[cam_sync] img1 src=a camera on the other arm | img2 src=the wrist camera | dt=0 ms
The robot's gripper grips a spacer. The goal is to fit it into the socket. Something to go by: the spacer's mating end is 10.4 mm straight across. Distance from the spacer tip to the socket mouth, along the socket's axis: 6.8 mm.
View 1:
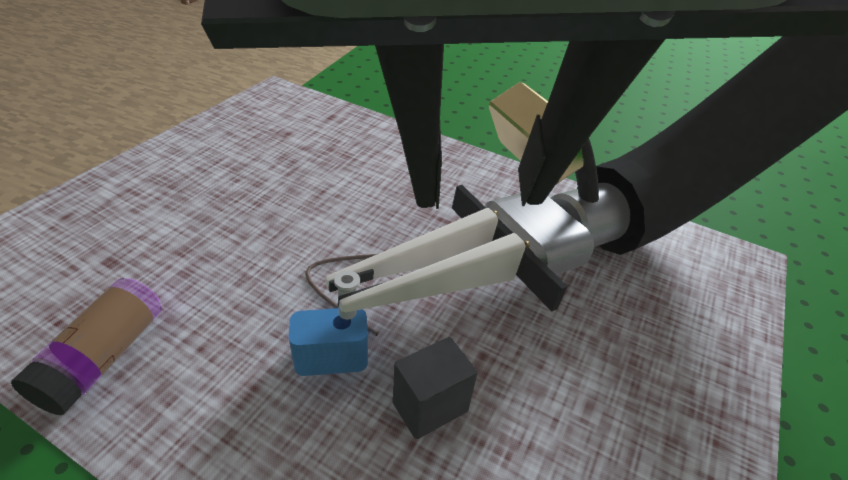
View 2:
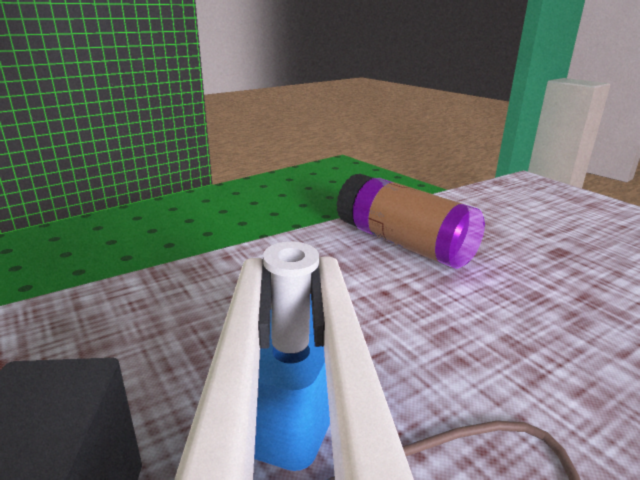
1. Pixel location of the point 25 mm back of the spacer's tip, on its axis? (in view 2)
(291,263)
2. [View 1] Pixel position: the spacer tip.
(347,312)
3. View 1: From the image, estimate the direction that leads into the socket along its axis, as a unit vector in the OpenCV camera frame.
[-0.07, 0.73, 0.68]
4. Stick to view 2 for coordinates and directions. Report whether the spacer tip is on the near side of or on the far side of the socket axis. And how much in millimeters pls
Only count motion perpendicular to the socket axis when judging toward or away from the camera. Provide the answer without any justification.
near side, 3.8 mm
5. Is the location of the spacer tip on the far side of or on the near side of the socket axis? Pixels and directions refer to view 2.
near side
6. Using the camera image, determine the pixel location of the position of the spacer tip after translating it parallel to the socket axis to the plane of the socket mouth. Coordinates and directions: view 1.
(347,320)
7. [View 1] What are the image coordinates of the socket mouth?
(341,322)
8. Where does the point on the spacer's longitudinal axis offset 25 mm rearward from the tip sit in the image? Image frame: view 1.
(347,282)
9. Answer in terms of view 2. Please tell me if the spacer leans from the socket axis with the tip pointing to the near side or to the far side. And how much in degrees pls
far side, 2°
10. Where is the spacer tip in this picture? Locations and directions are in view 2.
(290,340)
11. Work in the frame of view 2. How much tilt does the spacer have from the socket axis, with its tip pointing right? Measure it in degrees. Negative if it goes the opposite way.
-1
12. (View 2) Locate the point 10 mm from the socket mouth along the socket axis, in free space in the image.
(290,322)
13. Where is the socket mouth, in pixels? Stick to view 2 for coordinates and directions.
(291,350)
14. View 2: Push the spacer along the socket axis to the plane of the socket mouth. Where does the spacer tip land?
(290,359)
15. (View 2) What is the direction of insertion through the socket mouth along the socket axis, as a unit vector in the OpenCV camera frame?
[-0.01, 0.89, 0.45]
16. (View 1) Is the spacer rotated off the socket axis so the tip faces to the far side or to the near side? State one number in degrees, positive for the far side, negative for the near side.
-2
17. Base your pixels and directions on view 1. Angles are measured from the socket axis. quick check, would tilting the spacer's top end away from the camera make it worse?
yes
